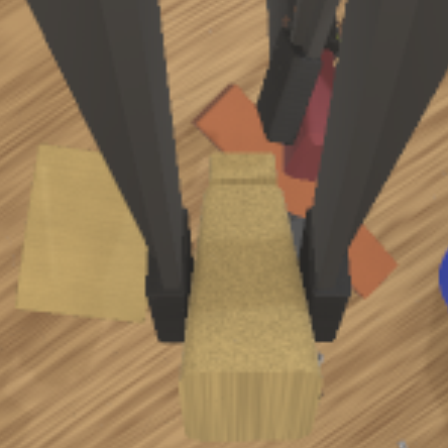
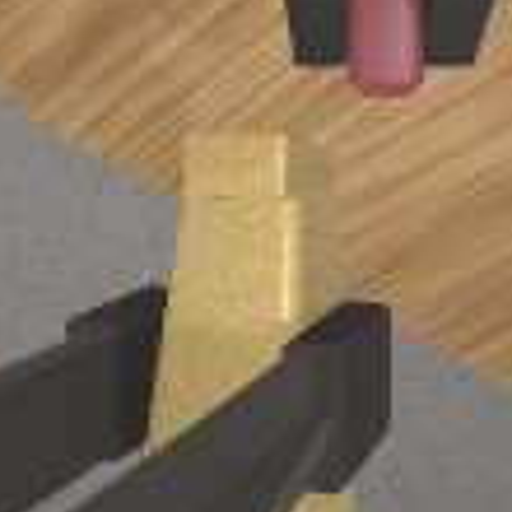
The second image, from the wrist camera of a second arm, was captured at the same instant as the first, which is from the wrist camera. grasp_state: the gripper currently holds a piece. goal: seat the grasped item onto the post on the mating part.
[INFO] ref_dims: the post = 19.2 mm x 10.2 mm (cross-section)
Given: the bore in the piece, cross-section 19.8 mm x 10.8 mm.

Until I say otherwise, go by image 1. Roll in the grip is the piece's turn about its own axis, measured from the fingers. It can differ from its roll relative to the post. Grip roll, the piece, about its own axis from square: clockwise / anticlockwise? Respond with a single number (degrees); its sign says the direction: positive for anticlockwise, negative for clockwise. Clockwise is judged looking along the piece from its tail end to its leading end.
0
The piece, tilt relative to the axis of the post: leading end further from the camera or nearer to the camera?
Further
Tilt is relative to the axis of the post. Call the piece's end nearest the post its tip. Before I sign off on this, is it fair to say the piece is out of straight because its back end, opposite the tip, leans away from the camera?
No
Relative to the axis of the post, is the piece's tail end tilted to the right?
Yes
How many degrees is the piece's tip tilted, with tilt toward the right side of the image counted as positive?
-2°
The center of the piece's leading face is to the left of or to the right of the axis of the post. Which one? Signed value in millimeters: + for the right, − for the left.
-18.0
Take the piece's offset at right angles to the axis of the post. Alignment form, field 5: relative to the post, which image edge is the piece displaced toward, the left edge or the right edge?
Left edge
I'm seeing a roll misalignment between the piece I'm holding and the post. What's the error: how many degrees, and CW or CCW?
16° CCW
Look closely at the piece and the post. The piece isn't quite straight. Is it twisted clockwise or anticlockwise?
anticlockwise
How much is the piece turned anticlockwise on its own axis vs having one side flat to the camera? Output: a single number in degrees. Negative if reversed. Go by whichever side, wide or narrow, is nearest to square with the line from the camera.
-2
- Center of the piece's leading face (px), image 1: x=241, y=189
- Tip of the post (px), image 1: x=313, y=163
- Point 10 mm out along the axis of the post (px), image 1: x=316, y=197
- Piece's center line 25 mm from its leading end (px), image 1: x=244, y=268
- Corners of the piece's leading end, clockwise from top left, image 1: x=209, y=152, x=274, y=152, x=271, y=222, x=212, y=223
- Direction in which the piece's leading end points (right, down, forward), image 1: [0.00, -0.82, 0.58]
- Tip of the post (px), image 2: x=384, y=93
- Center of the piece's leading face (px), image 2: x=265, y=142
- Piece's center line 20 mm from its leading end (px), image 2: x=258, y=279
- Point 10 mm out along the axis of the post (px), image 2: x=384, y=164
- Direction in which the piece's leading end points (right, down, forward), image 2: [0.04, -0.98, 0.20]
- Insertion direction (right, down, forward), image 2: [0.00, -1.00, -0.01]
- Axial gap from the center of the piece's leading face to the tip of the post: 7.5 mm
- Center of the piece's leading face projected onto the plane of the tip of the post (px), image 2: x=265, y=91
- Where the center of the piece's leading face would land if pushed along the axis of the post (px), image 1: x=241, y=164
